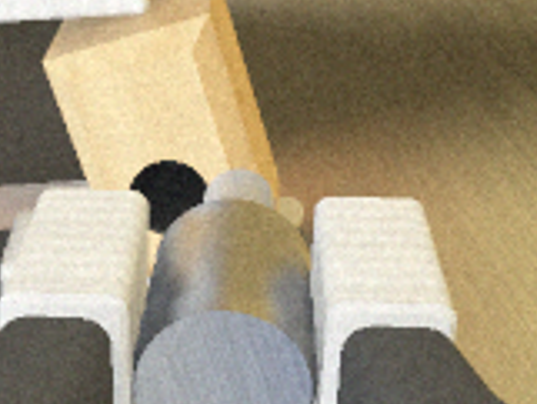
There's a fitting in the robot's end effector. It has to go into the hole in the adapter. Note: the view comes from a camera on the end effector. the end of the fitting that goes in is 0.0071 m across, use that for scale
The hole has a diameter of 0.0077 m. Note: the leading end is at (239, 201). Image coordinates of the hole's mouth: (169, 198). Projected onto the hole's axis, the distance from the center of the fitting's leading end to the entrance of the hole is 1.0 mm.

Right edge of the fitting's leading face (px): (274, 204)
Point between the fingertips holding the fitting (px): (229, 281)
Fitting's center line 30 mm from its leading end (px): (227, 335)
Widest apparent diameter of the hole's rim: 76 px
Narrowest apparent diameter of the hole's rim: 69 px
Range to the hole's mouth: 12.3 cm
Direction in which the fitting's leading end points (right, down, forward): [0.03, -0.41, 0.91]
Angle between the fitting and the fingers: 3°
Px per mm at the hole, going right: 10.0
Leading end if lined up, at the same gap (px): (168, 202)
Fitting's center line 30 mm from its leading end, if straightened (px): (235, 357)
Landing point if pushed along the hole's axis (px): (239, 197)
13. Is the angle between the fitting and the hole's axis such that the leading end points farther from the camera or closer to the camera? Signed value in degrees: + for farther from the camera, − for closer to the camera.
3
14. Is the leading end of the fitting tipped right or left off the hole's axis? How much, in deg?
Right, 1°
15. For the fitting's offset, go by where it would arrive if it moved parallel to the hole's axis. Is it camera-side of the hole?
Yes.
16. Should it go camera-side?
No.
